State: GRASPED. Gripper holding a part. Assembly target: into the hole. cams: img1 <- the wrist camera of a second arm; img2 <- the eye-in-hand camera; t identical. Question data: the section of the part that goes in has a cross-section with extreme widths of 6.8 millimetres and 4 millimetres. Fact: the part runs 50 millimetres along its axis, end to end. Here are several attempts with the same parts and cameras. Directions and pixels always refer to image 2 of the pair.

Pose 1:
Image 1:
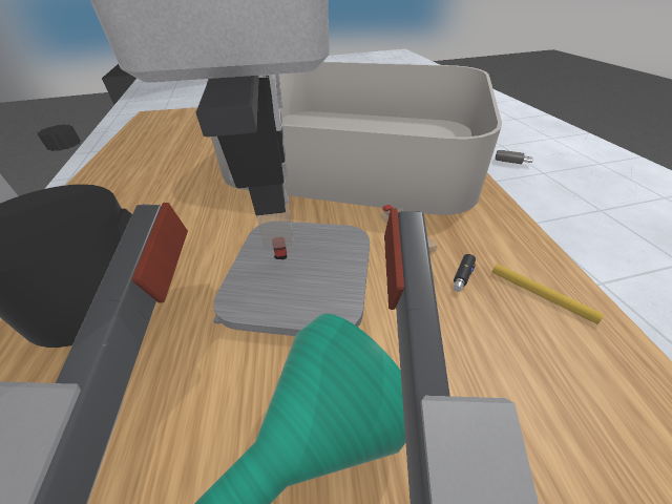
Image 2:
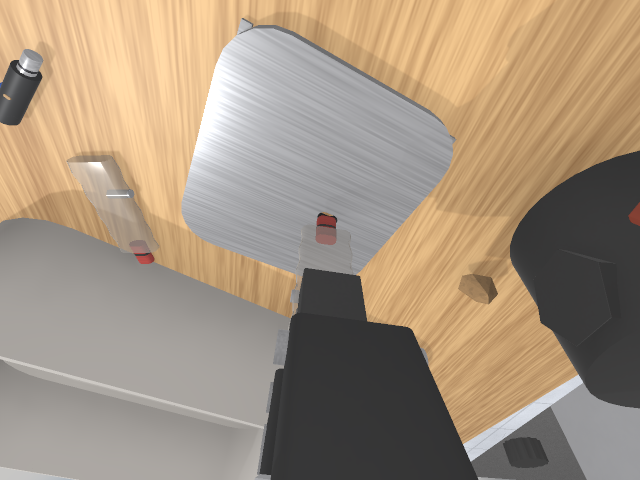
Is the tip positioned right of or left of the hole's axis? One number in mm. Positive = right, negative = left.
0
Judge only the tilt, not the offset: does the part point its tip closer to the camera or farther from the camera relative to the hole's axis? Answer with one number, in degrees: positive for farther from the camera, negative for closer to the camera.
3
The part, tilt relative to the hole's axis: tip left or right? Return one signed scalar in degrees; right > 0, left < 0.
0
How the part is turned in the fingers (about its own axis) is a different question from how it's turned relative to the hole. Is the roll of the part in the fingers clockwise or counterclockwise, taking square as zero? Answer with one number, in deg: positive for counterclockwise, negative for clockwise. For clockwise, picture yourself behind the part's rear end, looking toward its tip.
0
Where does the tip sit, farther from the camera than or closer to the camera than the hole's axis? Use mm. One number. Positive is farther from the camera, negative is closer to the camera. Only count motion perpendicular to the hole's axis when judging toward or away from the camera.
-2
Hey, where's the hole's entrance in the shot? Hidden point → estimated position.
(327, 218)

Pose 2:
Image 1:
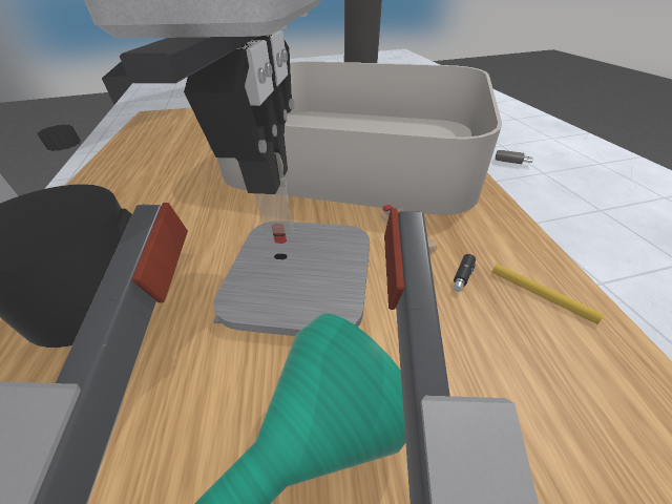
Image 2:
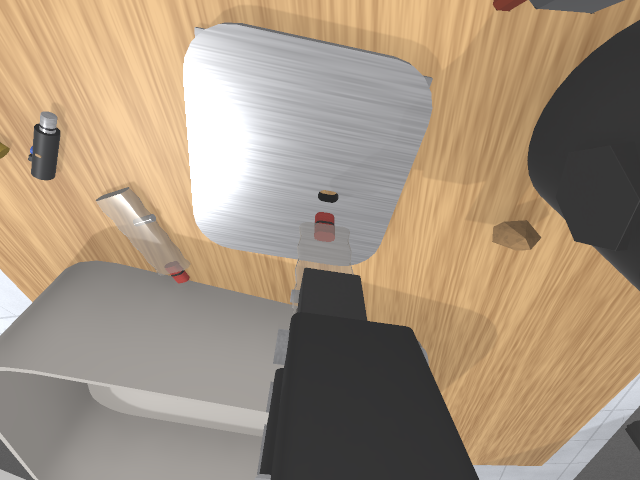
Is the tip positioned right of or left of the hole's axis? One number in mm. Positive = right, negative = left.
-1
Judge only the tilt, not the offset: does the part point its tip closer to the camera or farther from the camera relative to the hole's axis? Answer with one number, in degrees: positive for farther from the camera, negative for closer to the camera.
-2
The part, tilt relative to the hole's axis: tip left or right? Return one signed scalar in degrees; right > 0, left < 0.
-1
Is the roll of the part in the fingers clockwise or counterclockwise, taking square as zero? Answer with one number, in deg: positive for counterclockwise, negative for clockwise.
0
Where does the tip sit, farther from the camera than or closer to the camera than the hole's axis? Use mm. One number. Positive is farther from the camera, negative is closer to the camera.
3
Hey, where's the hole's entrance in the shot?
(328, 196)

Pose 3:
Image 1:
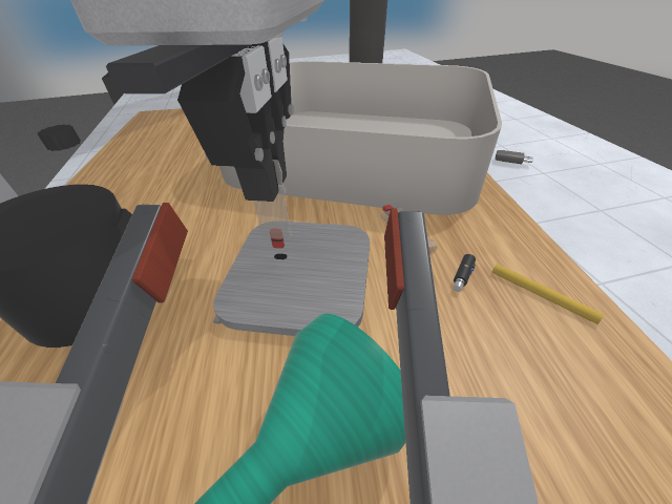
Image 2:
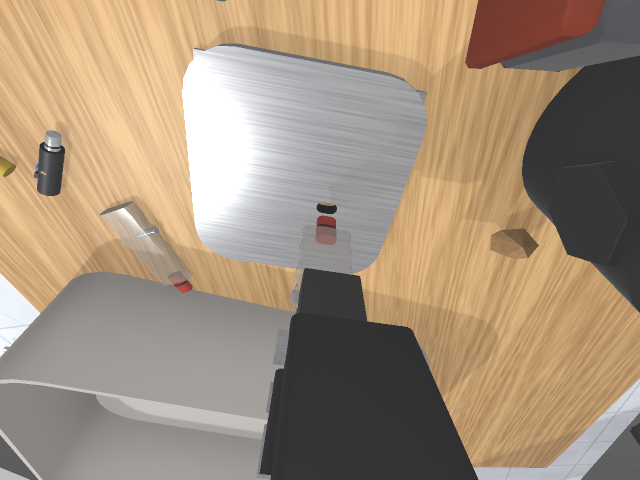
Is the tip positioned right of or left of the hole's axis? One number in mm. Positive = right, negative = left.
0
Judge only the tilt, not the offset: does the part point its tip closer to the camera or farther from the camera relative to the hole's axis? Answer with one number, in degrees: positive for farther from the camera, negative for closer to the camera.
0
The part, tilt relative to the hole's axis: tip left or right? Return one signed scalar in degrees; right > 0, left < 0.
0
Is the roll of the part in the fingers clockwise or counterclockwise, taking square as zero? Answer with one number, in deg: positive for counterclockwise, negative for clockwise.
0
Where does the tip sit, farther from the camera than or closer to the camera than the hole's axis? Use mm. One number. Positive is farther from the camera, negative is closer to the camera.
0
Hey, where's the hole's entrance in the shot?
(326, 208)

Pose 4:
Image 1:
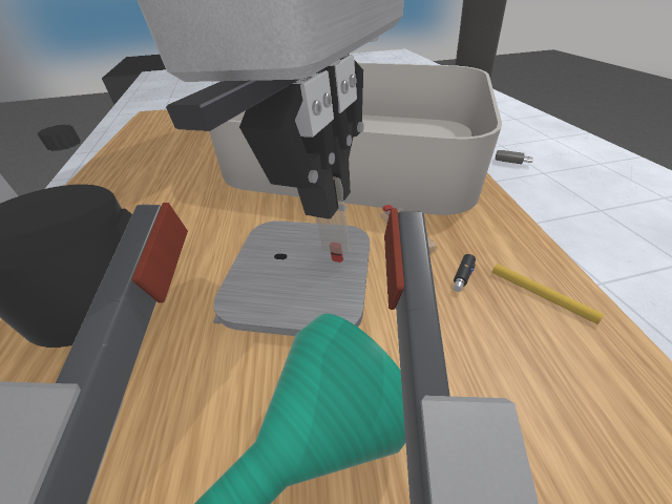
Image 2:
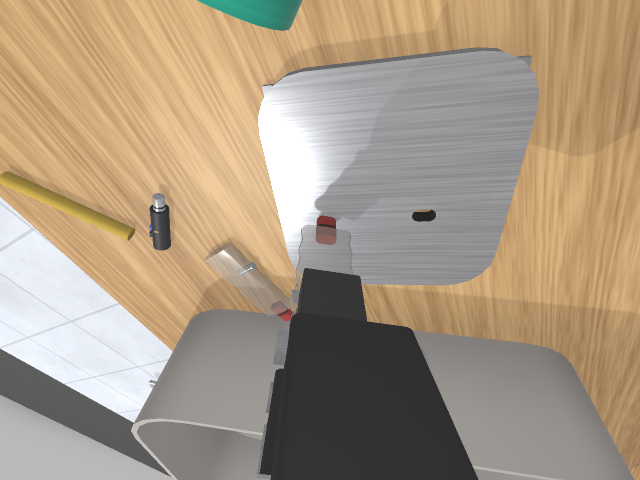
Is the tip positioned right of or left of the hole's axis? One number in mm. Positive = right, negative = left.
-33
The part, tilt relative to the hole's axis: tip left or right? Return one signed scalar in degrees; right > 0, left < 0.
-5
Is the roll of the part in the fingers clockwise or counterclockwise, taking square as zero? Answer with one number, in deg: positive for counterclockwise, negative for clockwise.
0
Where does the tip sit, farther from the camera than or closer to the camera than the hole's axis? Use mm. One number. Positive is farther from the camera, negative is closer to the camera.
1
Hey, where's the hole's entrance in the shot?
(423, 215)

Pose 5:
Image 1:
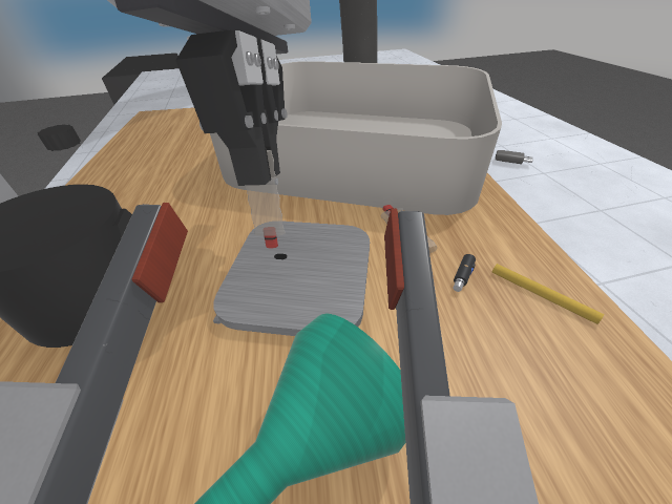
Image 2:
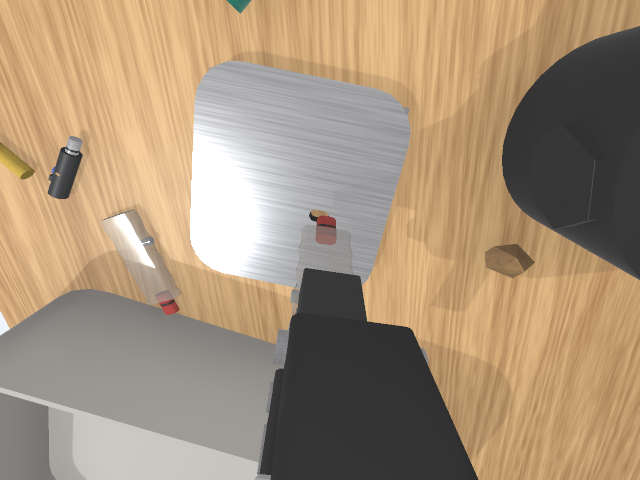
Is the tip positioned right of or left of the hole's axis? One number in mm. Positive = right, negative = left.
3
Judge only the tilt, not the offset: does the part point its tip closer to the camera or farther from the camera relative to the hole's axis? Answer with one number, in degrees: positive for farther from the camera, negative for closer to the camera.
-15
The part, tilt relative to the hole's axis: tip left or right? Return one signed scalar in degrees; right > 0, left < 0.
-4
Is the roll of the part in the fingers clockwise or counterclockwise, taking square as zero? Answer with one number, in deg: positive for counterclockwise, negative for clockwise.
0
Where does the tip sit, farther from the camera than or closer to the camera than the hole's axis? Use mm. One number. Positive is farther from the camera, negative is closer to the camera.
-2
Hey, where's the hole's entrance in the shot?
(319, 216)
